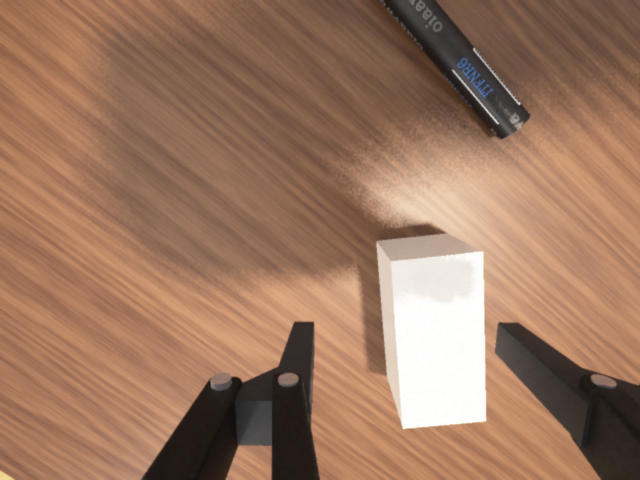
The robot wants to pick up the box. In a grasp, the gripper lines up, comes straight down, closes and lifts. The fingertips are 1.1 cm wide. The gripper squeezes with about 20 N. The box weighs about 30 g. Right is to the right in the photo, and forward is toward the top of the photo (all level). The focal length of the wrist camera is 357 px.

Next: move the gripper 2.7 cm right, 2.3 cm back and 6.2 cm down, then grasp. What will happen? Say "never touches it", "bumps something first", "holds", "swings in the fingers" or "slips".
holds

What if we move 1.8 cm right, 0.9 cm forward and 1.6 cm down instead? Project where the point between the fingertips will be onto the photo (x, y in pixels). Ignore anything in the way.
[445, 294]

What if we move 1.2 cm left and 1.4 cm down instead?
[362, 319]
